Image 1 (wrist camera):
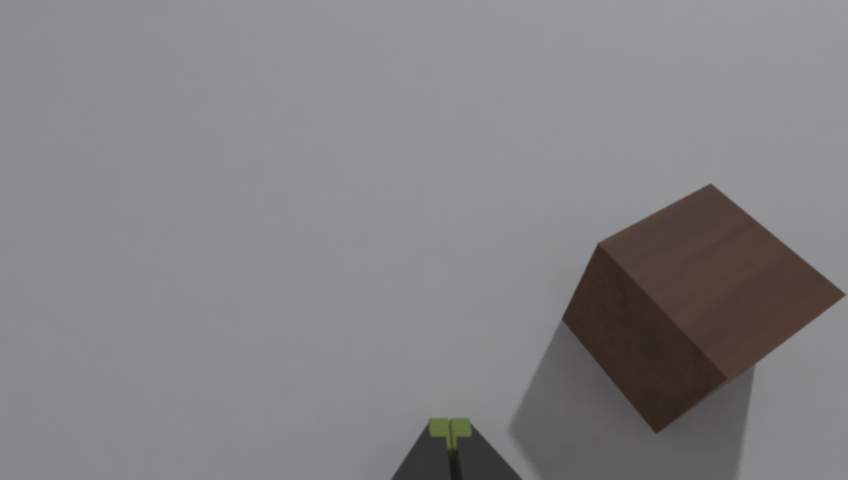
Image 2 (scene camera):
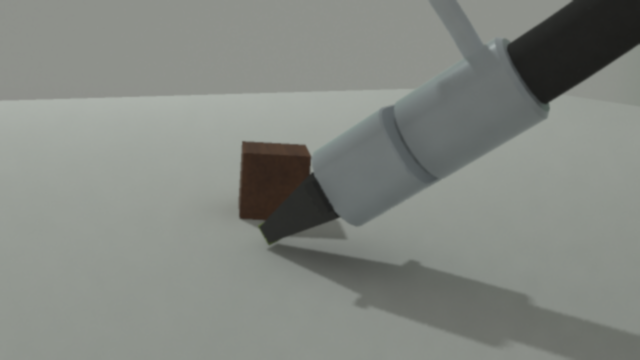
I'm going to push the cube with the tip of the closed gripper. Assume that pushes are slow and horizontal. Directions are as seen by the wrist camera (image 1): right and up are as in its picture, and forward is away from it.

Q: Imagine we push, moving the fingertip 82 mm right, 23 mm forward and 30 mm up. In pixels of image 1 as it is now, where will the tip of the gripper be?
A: (670, 329)

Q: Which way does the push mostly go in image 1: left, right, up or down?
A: right

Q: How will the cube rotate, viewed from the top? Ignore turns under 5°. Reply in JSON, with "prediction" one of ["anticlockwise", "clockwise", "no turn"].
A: {"prediction": "no turn"}
